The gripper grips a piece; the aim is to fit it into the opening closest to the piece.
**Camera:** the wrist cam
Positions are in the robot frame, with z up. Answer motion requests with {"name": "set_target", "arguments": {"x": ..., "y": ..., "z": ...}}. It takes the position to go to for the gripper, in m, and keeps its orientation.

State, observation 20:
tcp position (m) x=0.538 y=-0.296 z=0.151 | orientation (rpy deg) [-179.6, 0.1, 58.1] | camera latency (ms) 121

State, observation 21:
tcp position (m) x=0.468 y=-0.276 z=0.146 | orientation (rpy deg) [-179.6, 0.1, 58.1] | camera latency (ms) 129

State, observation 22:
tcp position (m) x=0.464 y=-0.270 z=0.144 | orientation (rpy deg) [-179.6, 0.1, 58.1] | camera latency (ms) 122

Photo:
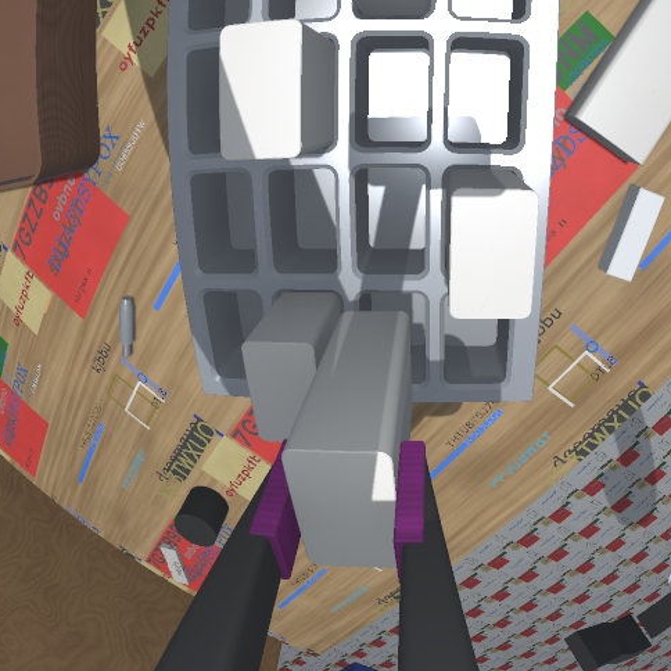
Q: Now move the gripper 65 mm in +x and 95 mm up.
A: {"name": "set_target", "arguments": {"x": 0.529, "y": -0.270, "z": 0.239}}
